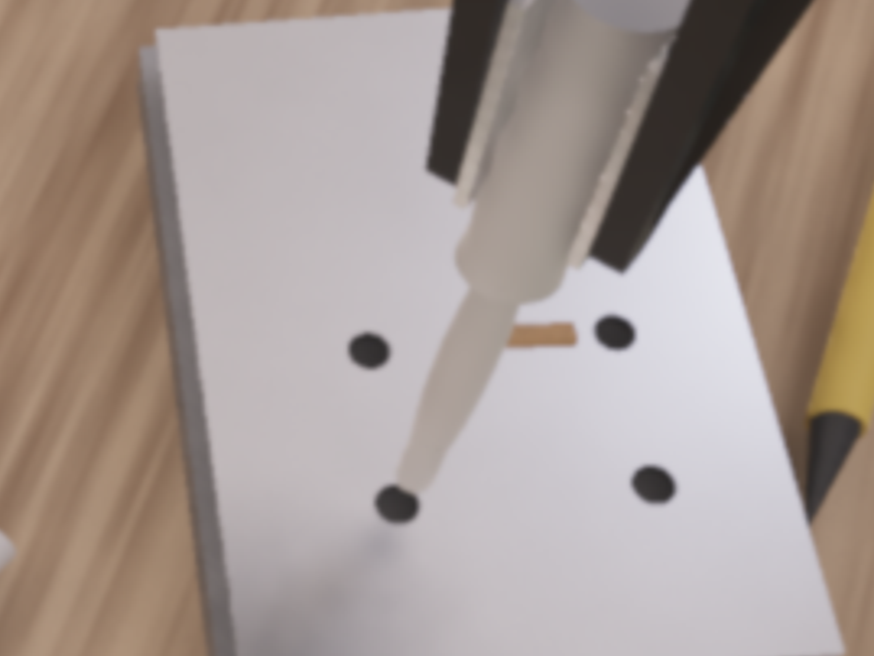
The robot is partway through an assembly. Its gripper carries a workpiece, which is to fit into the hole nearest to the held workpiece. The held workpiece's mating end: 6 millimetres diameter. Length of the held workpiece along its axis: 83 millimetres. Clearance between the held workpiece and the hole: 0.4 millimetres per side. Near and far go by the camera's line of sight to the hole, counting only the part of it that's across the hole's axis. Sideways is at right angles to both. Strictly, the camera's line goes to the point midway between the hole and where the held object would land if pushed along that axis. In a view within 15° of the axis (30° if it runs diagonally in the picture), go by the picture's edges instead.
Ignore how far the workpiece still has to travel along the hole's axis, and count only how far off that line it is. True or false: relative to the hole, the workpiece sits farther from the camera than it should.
False
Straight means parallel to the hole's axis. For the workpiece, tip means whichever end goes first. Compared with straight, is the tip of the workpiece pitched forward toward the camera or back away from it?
The tip is pitched forward toward the camera.
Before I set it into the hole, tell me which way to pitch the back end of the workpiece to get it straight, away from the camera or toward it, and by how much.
Toward the camera by 9°
